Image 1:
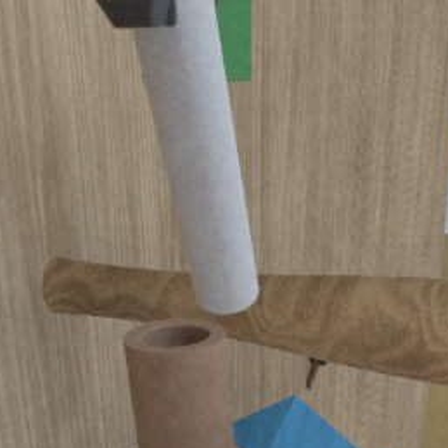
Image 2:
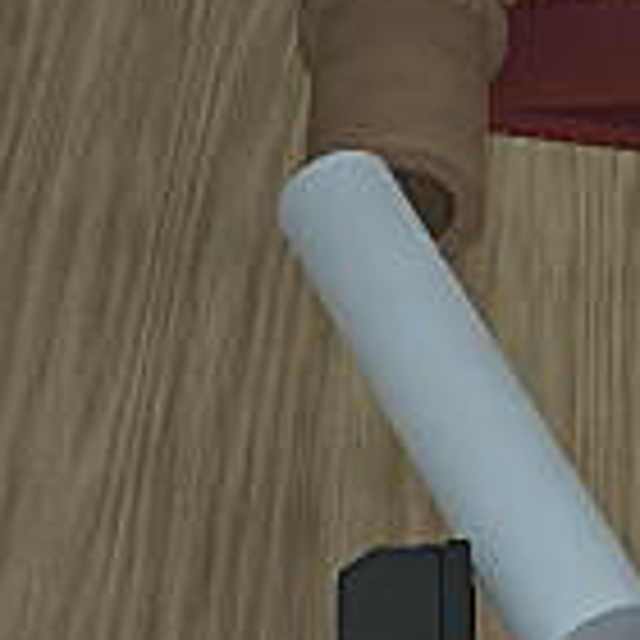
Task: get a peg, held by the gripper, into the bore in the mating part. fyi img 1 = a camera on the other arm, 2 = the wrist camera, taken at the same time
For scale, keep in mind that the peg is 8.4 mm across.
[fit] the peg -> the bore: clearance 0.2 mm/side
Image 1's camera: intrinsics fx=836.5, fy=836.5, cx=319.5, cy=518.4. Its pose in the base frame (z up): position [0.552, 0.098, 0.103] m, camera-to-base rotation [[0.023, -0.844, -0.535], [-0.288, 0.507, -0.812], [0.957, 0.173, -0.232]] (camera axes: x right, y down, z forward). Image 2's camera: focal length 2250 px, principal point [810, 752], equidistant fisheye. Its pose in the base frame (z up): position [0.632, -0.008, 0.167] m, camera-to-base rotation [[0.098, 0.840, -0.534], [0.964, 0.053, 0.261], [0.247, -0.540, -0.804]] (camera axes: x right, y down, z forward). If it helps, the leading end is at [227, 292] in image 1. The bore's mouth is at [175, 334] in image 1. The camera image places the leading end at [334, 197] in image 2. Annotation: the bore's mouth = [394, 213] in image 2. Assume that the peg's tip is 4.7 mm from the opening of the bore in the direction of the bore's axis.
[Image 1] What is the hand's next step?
Tilt the peg's back end 6.4 degrees right and 23.5 degrees away from the camera, pivoting on its leading end. Shift the peg 7.3 mm left and 1.8 mm towards the camera. Then slide it straight in.
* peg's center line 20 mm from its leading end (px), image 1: [199, 152]
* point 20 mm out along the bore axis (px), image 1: [157, 173]
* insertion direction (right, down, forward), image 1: [0.01, 0.85, 0.53]
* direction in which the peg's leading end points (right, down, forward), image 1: [0.06, 0.56, 0.83]
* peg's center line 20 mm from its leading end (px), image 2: [451, 397]
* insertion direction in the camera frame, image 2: [-0.09, -0.86, 0.50]
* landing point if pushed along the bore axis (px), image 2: [337, 150]
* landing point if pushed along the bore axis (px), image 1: [229, 327]
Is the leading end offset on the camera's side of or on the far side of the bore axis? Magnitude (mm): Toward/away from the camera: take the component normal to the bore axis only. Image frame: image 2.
6.1 mm to the camera's side
